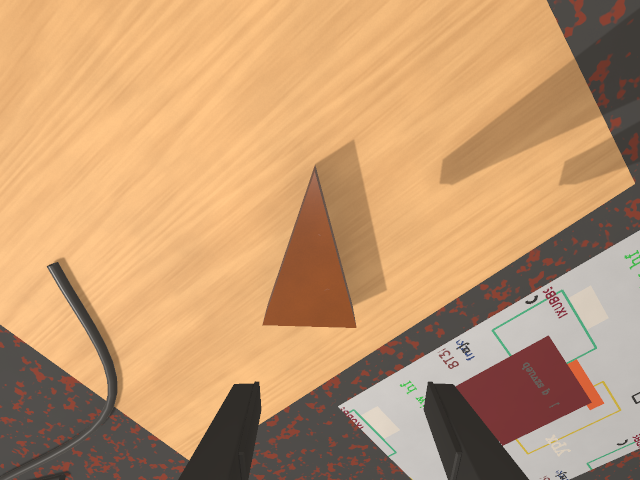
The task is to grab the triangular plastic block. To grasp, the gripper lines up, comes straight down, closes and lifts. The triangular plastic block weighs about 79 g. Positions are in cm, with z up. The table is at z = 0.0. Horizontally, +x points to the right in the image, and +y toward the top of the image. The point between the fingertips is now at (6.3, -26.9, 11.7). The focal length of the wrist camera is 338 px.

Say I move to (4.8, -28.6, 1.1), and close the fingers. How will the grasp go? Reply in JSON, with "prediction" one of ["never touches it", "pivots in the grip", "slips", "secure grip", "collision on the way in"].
{"prediction": "secure grip"}

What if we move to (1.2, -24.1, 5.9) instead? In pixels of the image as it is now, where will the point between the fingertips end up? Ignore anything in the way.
(238, 264)

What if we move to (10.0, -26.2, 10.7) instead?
(432, 362)

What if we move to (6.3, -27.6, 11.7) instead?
(342, 407)

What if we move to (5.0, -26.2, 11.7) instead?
(310, 381)
